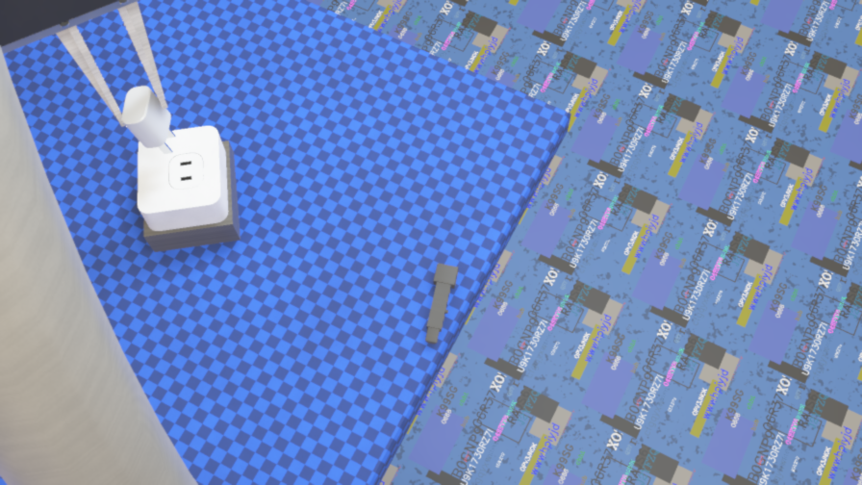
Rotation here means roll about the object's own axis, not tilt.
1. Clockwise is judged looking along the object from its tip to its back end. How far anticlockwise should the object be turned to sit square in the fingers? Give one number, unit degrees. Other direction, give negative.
-30
